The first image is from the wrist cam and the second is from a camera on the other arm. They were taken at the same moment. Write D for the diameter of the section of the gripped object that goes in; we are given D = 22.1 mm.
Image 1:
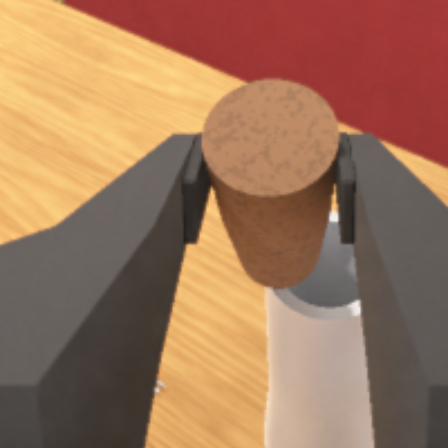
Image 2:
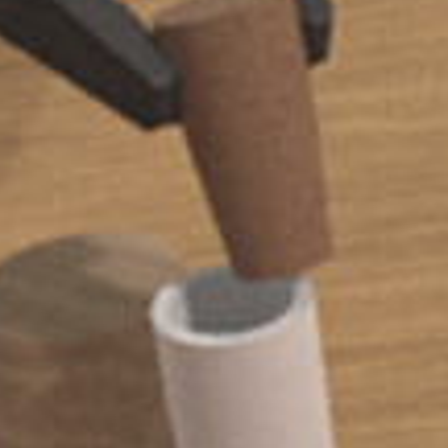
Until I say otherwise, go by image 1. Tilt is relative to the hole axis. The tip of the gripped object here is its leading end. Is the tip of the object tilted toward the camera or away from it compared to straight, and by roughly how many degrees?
Away from the camera, 13°

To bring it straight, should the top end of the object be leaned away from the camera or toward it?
Lean it 13 degrees away from the camera.

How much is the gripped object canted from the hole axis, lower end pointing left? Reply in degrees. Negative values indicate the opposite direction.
-1

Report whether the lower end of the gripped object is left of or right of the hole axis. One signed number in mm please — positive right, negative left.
-11

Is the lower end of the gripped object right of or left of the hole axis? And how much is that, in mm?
11 mm left
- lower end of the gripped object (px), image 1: x=279, y=248
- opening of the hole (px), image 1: x=328, y=261
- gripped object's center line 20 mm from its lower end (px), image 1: x=275, y=204
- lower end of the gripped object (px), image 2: x=283, y=262
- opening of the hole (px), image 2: x=232, y=301
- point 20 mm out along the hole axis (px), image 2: x=215, y=196
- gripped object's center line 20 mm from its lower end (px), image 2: x=256, y=150
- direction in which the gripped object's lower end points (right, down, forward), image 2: [0.24, 0.85, 0.47]
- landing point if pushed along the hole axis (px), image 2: x=285, y=280
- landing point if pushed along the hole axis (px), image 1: x=279, y=259

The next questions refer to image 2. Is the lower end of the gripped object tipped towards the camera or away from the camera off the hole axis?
towards

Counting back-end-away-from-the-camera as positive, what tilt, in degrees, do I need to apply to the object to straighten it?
-12 degrees

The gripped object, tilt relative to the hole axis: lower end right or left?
right
